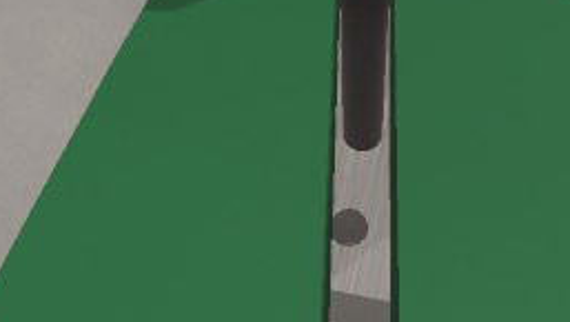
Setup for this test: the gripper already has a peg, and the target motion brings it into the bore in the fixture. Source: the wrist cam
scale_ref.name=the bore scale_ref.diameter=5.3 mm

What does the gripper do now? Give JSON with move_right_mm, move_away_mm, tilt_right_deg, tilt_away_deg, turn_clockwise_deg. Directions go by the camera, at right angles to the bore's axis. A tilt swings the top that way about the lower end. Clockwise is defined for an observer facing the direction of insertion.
{"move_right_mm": -2.1, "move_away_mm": 3.2, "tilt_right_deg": -1, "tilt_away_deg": -2, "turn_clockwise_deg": 0}
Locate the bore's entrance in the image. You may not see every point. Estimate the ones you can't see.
[349, 227]
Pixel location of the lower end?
[362, 134]
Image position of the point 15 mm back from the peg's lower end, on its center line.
[363, 74]
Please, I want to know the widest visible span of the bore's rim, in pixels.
38
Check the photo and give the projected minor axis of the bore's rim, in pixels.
37
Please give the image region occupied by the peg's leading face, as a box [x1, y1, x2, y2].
[348, 121, 376, 148]
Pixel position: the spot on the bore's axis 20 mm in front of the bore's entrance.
[346, 180]
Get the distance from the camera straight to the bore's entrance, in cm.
18.3 cm
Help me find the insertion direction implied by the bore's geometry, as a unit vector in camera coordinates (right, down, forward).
[-0.01, 0.49, 0.87]
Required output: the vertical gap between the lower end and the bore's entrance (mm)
44.4
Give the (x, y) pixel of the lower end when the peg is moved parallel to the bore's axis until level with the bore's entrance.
[364, 249]
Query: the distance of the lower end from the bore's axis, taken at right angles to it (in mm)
3.8
